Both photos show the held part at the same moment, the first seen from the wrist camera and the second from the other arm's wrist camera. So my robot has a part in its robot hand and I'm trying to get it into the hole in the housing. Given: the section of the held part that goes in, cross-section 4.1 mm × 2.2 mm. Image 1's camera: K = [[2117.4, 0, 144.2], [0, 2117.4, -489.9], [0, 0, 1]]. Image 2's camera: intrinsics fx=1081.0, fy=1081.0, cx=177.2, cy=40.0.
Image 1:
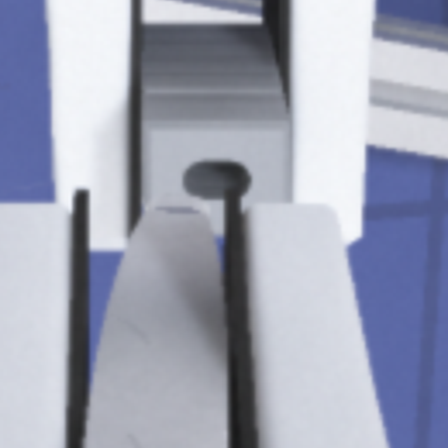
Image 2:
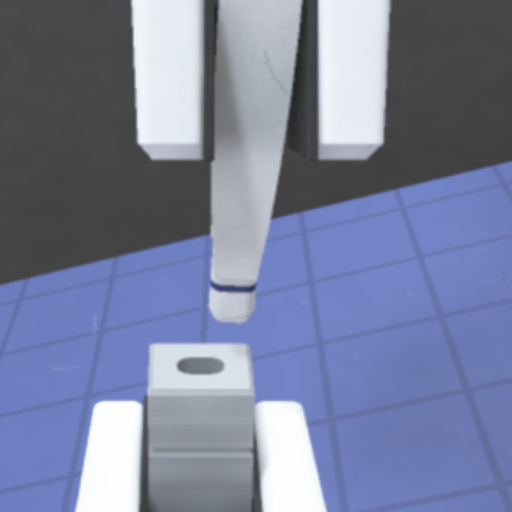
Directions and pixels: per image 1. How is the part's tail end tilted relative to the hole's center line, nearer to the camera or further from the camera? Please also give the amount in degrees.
Nearer, 1.5°

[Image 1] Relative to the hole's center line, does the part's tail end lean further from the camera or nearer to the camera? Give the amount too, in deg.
Nearer, 1.5°

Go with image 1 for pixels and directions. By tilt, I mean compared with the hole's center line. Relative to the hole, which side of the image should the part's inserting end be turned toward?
Left

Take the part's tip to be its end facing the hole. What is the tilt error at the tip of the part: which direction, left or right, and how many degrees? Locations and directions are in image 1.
Right, 3.0°
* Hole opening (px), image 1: (216, 180)
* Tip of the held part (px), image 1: (177, 207)
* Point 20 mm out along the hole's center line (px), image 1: (232, 309)
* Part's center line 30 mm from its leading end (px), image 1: (160, 425)
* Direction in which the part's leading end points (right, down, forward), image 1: [0.04, -0.03, 1.00]
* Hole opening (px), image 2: (200, 365)
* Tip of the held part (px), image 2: (230, 316)
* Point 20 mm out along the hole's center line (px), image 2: (202, 171)
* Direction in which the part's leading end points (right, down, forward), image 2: [-0.05, 0.94, 0.34]
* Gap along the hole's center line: 5.4 mm
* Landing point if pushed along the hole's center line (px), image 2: (229, 367)
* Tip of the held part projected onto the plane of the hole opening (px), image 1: (175, 176)
